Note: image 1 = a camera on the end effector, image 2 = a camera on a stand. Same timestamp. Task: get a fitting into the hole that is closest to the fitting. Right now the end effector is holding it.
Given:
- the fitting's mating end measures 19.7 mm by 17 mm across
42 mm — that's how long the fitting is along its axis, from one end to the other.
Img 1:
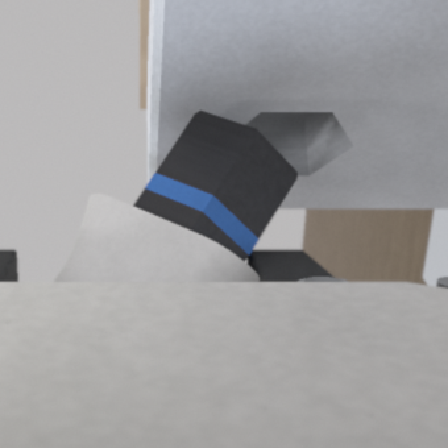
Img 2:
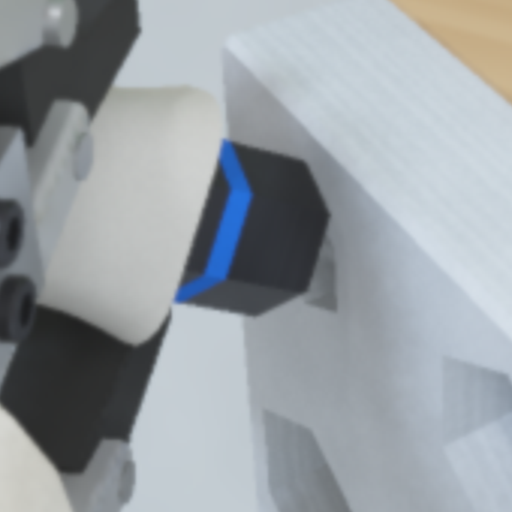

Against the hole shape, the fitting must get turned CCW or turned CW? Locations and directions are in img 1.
CW
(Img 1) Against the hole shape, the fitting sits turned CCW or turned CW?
CCW
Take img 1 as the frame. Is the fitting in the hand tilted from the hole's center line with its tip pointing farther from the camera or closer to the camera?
Closer
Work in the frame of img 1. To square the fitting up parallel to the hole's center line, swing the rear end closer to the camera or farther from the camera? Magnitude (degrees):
Closer, 2.6 degrees
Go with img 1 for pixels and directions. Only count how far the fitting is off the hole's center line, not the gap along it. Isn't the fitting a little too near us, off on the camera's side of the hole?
Yes
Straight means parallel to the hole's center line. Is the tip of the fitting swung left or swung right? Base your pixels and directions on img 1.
It's swung right.
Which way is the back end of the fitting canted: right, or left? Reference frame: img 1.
It's canted left.
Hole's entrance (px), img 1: (286, 146)
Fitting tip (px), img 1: (242, 152)
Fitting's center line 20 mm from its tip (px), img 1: (169, 264)
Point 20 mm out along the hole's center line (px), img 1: (295, 263)
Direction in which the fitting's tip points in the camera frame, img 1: [0.54, -0.82, 0.18]
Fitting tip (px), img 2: (285, 239)
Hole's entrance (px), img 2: (301, 242)
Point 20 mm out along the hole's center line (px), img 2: (155, 301)
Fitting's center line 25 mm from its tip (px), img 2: (100, 198)
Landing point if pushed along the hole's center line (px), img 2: (325, 223)
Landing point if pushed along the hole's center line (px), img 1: (240, 120)
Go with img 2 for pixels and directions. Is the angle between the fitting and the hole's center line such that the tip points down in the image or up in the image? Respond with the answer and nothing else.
Down
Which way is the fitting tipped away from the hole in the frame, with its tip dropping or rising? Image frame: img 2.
dropping
